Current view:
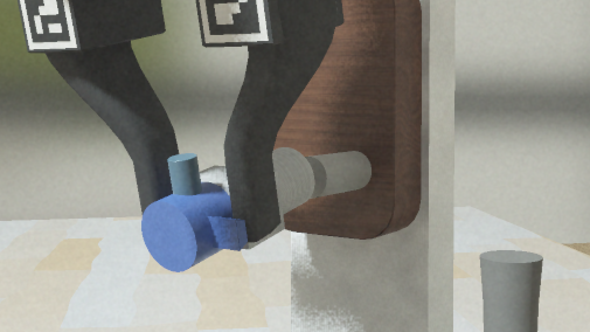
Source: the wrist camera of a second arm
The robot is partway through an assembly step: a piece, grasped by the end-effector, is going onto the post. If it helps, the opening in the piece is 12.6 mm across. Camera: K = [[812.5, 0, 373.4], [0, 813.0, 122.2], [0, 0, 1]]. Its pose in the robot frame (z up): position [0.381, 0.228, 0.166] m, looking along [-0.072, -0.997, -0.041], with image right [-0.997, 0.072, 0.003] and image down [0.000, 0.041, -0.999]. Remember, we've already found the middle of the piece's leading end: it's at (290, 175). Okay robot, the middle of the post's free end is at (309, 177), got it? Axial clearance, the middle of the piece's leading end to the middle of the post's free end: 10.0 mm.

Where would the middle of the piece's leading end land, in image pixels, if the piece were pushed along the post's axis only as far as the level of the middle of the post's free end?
(311, 172)
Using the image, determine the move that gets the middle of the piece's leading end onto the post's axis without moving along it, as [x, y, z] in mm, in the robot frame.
[0.7, -0.5, -1.4]
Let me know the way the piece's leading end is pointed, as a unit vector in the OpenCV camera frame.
[0.51, -0.24, 0.82]
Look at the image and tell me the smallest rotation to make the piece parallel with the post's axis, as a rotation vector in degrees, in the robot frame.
[10, -7, 1]
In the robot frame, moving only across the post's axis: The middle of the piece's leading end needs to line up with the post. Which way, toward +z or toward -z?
-z
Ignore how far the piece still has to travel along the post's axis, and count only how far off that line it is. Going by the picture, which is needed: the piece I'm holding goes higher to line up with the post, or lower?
lower
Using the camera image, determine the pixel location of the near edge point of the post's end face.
(326, 174)
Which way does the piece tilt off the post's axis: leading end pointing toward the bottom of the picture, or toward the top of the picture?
Up
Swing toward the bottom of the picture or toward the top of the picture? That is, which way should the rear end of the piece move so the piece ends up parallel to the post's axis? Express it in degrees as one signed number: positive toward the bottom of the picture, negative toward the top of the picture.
-12
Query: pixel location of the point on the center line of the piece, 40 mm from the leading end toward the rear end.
(185, 228)
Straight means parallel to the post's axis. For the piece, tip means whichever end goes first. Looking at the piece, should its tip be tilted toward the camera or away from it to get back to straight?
away
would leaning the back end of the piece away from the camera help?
no
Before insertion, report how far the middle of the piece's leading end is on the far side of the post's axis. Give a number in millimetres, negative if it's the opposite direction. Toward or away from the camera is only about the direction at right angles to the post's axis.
-1.1
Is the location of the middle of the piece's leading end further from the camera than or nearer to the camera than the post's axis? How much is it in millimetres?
Nearer, 1.1 mm
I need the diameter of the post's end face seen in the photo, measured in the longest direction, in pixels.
42 px
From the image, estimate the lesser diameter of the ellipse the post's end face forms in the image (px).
34 px
